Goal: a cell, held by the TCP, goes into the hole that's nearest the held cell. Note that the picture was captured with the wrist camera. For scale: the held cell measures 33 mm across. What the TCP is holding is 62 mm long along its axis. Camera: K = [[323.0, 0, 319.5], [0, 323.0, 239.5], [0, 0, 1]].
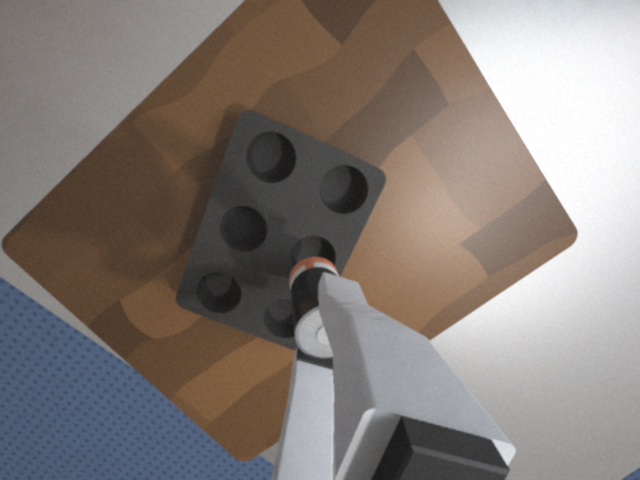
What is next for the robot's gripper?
Tilt the cell's rear end 8° left and 4° closer to the camera, pivoting on its tip. Shift the cell 1.0 mm left and 5.1 mm closer to the camera. Then guide it straight in.
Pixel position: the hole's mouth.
(313, 257)
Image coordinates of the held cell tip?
(313, 279)
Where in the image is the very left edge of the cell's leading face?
(289, 279)
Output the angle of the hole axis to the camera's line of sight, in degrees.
19°
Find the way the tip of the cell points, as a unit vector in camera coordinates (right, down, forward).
[-0.13, -0.34, 0.93]
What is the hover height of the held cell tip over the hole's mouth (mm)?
29.8 mm
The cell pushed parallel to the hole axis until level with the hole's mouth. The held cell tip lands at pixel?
(314, 264)
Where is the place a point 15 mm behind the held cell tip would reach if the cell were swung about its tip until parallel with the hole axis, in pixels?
(313, 288)
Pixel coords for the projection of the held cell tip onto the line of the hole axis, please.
(312, 271)
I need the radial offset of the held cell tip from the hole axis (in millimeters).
5.2 mm
